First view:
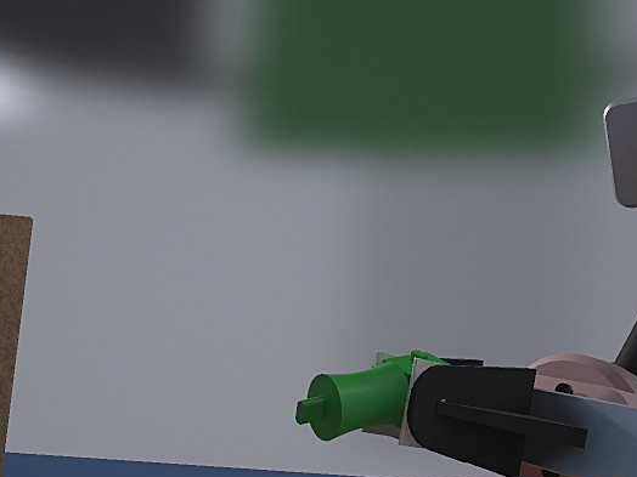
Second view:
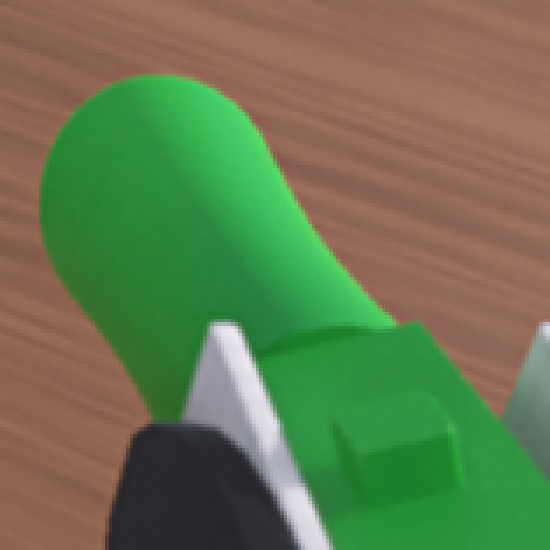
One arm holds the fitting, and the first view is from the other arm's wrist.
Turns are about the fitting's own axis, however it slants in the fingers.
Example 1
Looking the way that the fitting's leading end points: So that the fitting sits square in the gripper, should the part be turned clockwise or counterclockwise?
clockwise
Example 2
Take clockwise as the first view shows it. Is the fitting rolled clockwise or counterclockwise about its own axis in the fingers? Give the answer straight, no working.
clockwise
